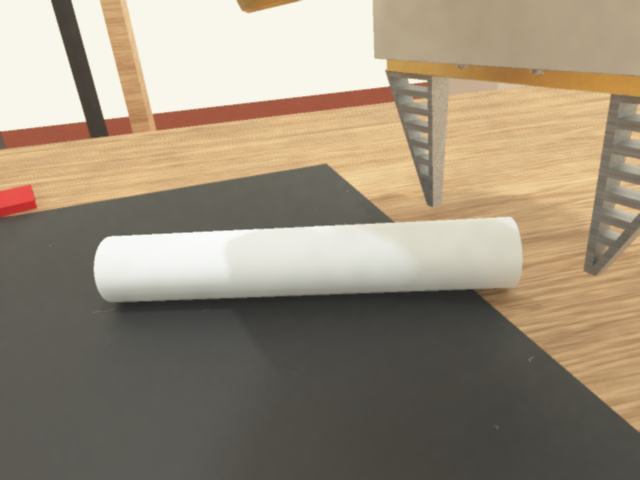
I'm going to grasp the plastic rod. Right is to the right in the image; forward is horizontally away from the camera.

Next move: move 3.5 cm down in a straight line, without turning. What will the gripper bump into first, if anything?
The table
